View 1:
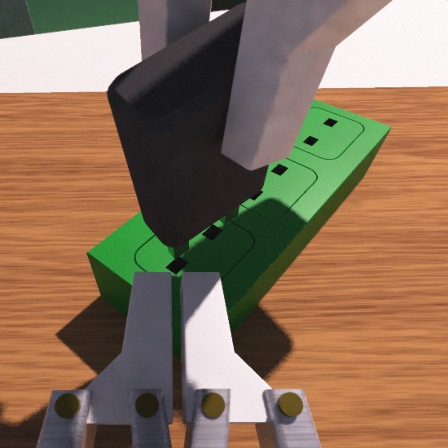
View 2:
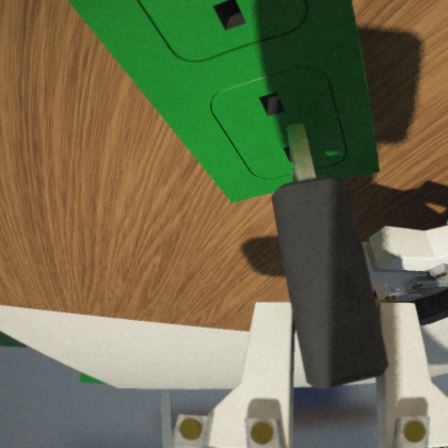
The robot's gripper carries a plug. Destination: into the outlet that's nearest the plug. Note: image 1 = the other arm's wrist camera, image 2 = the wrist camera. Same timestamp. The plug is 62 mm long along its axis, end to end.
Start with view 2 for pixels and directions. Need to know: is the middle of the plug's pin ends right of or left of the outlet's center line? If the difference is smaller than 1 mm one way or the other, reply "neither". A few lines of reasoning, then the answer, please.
Tip at (296, 153), outlet at (283, 130)
Gap along the axis ≈ 10.6 mm
Pushed straight in, it lands at (295, 129)
Its miss has a component of 11.5 px right
Scale that way ≈ 3.35 px/mm
Offset = 11.5 / 3.35 = 3.4 mm
Answer: Right
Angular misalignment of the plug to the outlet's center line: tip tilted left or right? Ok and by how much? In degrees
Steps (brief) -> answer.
Tip at (296, 153)
50 mm back along its center line: (332, 327)
If it were straight, that would be at (305, 324)
The difference has a component of 29.2 px right
At about 4.33 px/mm, that's 29.2 / 4.33 = 6.7 mm
Its tail end leans asin(6.7 / 50) = 8° that way, so its tip points left
Answer: Left, 8°
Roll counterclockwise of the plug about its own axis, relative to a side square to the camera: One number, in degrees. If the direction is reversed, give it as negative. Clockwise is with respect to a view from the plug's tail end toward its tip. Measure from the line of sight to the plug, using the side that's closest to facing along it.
-5
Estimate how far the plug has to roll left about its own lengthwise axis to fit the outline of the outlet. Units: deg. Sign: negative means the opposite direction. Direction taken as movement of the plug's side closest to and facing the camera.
+14
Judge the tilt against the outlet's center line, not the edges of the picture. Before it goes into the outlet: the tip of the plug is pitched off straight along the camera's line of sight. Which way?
Toward the lens
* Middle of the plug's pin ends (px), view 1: (203, 233)
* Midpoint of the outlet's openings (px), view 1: (195, 248)
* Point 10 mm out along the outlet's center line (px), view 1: (196, 229)
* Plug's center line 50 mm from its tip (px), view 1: (203, 113)
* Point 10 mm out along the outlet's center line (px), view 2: (284, 153)
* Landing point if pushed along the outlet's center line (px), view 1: (201, 253)
